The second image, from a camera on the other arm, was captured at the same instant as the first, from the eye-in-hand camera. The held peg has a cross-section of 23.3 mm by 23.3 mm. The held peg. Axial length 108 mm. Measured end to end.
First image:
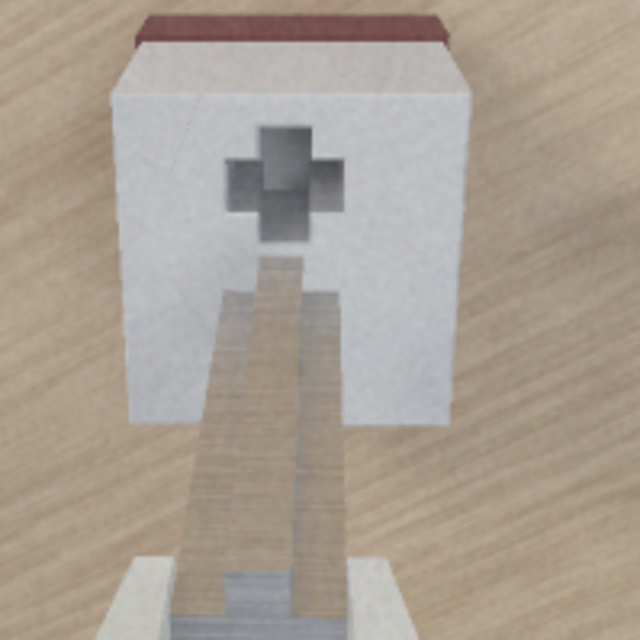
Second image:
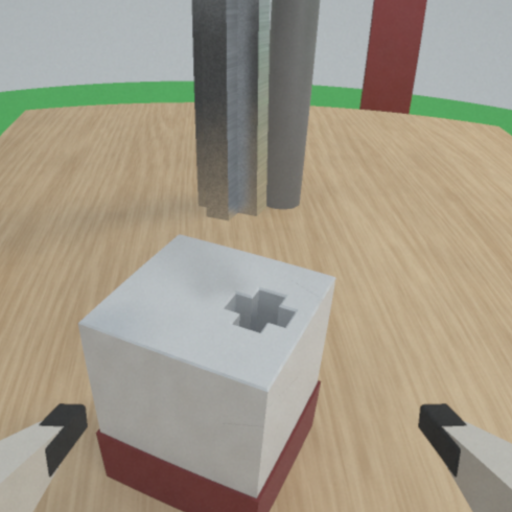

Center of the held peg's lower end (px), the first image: [281, 310]
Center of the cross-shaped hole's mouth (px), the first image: [285, 187]
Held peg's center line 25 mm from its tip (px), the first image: [277, 365]
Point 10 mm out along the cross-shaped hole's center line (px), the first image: [284, 199]
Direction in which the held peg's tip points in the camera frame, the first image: [0.05, -0.51, 0.86]
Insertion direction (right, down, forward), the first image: [0.03, -0.46, 0.89]
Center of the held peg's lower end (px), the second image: [232, 206]
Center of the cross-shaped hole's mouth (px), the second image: [259, 308]
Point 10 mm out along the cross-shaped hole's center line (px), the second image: [261, 288]
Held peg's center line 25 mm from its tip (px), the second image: [231, 141]
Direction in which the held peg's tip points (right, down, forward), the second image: [-0.01, 0.79, 0.61]
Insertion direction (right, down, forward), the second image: [-0.05, 0.77, 0.64]
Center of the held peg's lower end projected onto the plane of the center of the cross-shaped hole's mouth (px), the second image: [228, 298]
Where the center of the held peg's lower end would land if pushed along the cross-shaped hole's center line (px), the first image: [283, 246]

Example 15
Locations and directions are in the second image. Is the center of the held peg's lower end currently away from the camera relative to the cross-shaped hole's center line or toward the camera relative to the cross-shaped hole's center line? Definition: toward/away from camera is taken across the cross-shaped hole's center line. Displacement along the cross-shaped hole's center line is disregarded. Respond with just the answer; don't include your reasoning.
Away

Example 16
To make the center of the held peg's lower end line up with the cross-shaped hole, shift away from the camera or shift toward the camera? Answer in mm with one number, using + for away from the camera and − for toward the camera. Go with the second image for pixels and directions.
-5.7

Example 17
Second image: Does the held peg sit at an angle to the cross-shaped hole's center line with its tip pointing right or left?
Right

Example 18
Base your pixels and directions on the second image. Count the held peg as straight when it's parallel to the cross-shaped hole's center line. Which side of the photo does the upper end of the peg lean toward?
The left.

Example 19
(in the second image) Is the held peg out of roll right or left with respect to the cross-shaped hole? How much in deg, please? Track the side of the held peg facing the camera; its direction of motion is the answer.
0 deg

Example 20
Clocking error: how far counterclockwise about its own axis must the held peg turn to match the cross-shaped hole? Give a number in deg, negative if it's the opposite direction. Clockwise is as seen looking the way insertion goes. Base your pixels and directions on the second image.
0

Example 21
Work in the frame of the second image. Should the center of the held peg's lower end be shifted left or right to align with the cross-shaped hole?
Right

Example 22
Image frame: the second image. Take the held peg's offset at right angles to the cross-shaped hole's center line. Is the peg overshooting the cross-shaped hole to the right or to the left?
left

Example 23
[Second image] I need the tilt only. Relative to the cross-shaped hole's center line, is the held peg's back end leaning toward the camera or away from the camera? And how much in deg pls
2 deg away

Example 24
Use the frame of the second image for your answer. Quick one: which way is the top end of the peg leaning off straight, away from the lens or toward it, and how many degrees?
Away from the lens, 2°

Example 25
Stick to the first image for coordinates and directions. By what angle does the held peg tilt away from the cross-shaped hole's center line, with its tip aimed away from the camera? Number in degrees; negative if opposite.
-3

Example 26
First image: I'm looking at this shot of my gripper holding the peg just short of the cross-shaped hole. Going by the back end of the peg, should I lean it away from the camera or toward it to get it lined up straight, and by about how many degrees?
Toward the camera, 3°
